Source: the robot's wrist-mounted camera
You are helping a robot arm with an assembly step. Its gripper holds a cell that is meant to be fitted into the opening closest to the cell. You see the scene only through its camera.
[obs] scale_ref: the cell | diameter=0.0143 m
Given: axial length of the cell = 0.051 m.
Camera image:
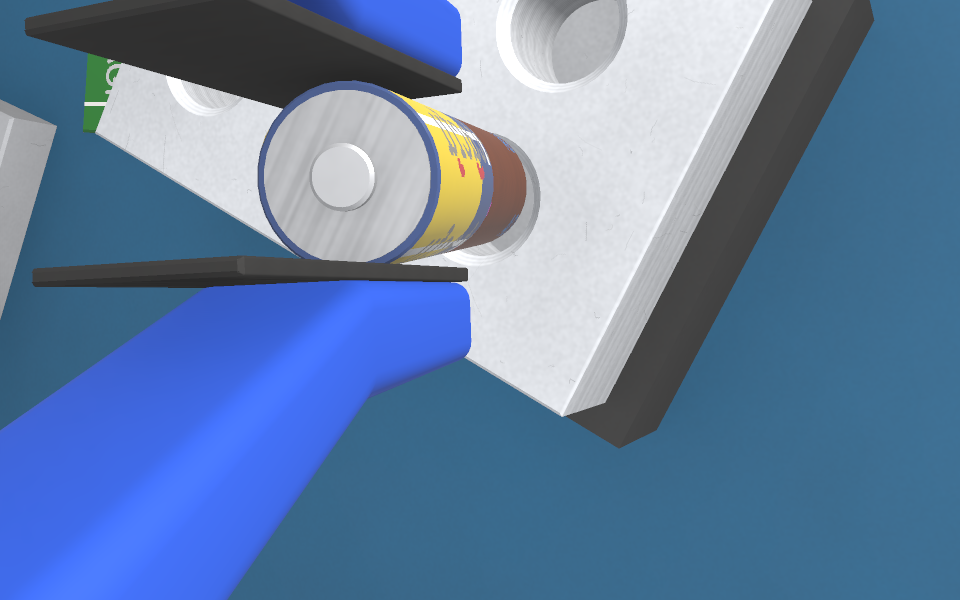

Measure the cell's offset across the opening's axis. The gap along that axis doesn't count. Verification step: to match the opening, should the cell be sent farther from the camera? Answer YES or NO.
YES

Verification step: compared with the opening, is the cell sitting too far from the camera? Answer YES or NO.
NO

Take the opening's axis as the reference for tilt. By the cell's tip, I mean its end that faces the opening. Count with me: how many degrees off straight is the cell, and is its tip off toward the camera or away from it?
15 degrees, away from the camera.

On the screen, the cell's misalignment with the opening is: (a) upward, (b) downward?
(a) upward

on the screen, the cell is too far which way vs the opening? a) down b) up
b

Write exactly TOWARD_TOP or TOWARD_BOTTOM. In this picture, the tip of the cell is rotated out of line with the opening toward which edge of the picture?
TOWARD_TOP

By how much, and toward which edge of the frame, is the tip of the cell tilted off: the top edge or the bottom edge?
2° toward the top edge
